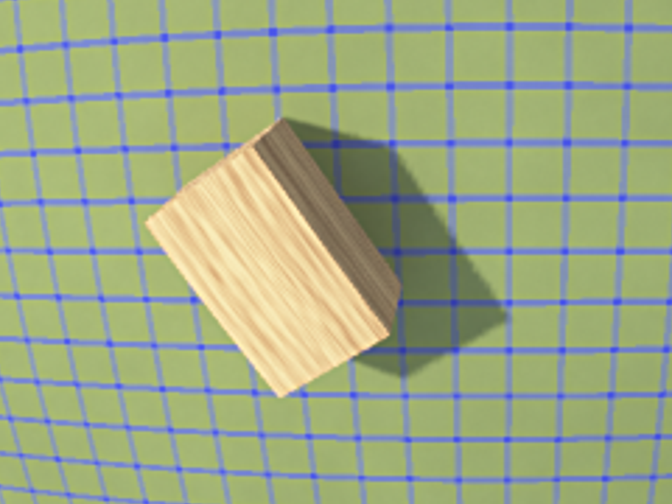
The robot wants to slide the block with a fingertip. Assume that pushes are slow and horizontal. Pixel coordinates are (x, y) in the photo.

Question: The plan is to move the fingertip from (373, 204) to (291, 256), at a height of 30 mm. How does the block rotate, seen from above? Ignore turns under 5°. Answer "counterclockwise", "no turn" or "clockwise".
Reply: no turn
